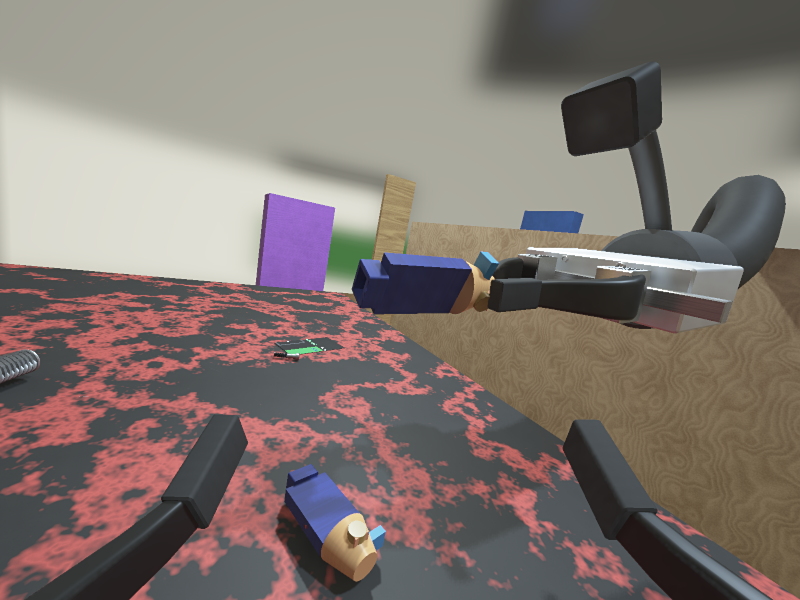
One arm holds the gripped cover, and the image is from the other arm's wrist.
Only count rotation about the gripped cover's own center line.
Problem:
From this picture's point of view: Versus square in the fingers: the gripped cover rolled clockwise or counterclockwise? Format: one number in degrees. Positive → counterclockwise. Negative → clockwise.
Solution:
-26
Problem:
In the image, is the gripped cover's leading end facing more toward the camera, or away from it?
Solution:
toward
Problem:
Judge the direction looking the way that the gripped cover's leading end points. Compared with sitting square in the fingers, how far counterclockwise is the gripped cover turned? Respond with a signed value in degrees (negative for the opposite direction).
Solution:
26
